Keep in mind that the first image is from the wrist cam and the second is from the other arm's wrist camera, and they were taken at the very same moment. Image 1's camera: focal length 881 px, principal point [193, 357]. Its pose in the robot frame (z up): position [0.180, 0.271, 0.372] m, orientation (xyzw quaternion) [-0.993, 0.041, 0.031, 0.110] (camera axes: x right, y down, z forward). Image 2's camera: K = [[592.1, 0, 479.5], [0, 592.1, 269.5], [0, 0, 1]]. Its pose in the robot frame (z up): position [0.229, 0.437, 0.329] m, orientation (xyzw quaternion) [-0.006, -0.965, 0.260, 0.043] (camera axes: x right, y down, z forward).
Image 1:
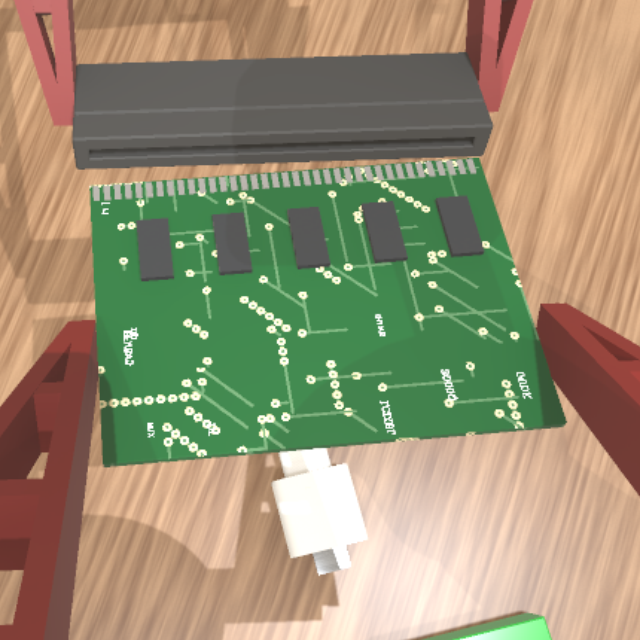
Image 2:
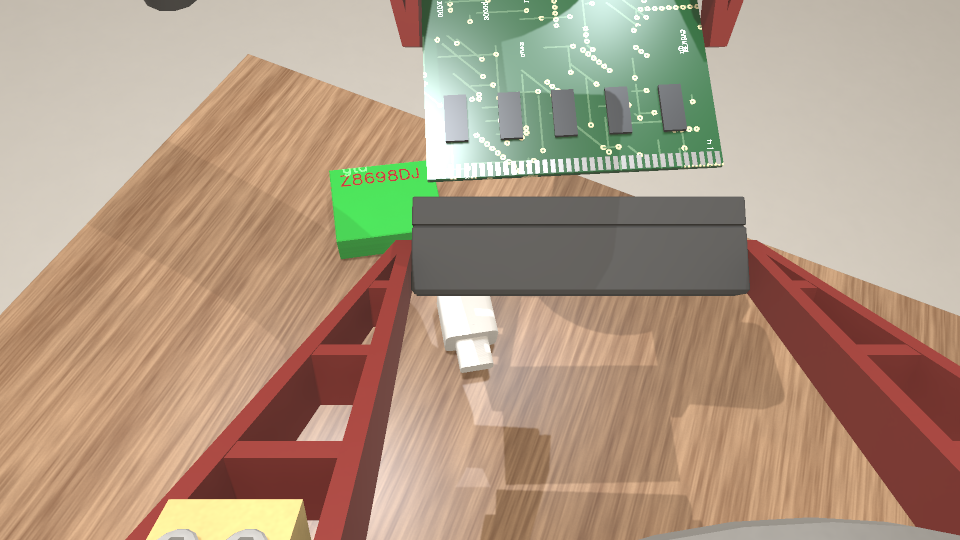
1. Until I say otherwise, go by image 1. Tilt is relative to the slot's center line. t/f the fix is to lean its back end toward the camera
true
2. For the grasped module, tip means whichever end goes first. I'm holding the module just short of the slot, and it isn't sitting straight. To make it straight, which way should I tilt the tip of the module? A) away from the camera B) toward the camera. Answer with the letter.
A
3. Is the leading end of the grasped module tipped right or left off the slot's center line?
left
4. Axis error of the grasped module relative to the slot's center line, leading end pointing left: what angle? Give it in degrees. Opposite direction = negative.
2
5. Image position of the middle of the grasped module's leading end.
[285, 173]
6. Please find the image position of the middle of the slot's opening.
[282, 148]
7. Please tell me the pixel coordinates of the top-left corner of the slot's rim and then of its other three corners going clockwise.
[95, 150], [469, 138], [466, 146], [96, 158]
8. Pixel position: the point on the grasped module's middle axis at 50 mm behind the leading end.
[329, 406]
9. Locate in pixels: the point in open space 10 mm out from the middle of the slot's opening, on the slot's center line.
[287, 184]
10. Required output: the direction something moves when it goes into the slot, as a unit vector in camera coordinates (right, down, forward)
[-0.04, -0.82, 0.58]
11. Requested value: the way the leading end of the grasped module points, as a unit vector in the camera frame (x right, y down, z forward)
[-0.09, -0.87, 0.49]
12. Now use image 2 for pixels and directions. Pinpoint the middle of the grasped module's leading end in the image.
[575, 174]
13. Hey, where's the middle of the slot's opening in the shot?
[576, 200]
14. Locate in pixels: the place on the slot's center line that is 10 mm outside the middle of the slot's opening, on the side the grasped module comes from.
[575, 161]
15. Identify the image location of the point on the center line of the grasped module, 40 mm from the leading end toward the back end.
[561, 35]
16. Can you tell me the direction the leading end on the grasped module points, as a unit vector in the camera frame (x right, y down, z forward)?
[0.05, 0.97, -0.23]
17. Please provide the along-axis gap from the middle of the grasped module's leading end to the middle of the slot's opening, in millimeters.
6.8 mm
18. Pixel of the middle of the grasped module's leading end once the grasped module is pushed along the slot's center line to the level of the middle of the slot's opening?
[576, 200]
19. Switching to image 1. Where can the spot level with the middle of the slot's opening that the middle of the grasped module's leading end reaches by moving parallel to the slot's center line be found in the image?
[282, 149]
